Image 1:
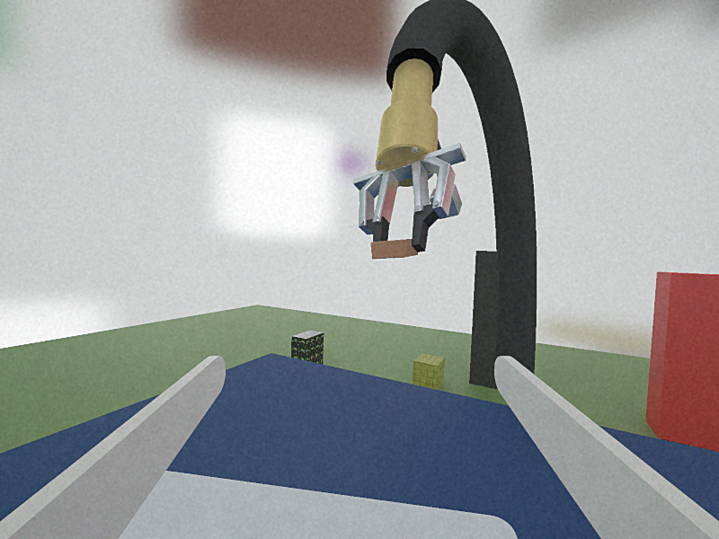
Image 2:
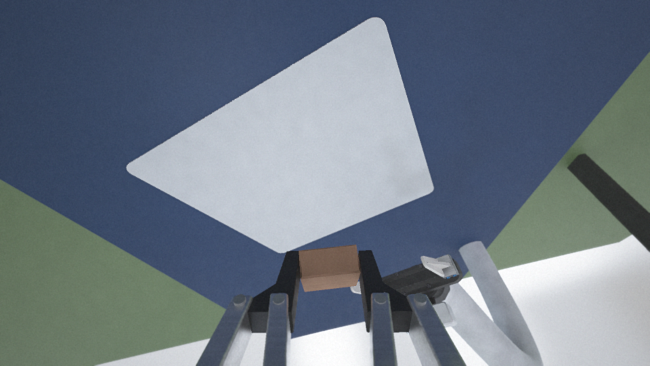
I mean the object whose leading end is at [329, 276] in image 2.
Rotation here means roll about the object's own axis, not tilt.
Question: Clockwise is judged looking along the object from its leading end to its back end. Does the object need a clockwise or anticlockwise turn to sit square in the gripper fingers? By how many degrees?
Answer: anticlockwise, 6.0°
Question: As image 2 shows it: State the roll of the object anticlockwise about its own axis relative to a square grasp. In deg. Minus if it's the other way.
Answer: 6.0
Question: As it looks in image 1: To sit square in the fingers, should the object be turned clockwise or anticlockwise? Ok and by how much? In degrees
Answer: anticlockwise, 6.0°
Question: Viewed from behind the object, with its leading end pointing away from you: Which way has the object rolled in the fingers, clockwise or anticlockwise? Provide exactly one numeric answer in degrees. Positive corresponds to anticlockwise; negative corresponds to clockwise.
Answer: 6.0
